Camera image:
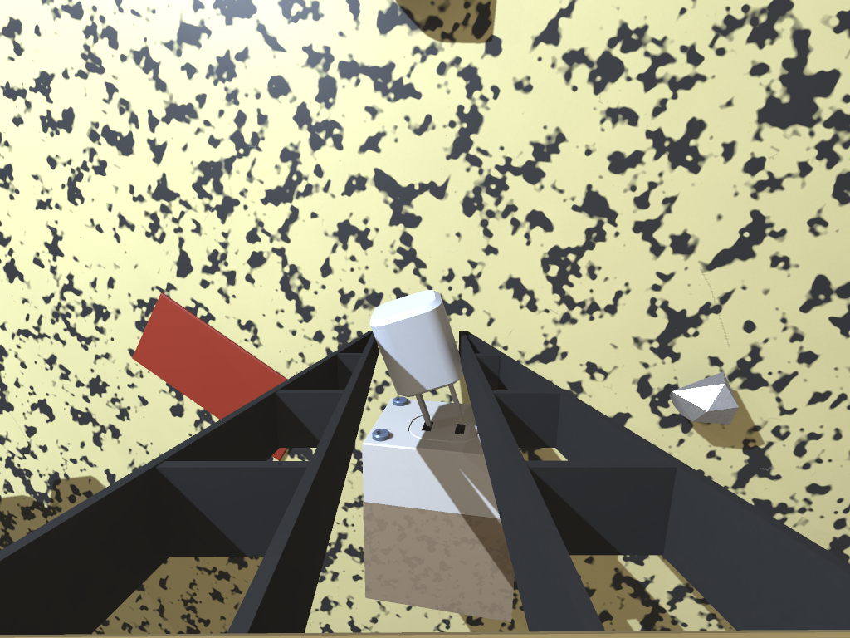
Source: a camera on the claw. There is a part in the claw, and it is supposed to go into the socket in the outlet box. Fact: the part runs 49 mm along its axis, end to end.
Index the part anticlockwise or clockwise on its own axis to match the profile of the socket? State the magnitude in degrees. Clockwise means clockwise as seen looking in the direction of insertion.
11 deg clockwise
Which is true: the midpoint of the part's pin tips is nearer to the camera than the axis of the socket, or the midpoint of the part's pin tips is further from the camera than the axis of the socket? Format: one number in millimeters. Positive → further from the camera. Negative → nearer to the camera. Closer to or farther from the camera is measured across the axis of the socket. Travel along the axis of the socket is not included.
1
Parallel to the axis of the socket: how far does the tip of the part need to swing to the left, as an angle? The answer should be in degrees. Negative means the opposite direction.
18
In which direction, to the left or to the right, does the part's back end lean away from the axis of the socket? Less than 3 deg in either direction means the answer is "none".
Left
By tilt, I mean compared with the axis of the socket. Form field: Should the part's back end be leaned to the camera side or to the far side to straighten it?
The back end should be leaned 9° to the far side.
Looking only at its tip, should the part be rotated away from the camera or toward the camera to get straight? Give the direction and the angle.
Toward the camera, 9°
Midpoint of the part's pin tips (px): [444, 417]
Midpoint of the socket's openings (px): [443, 427]
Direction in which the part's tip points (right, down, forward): [0.30, 0.89, 0.34]
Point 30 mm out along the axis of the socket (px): [445, 353]
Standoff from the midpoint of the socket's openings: 4 mm
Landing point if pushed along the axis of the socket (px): [444, 426]
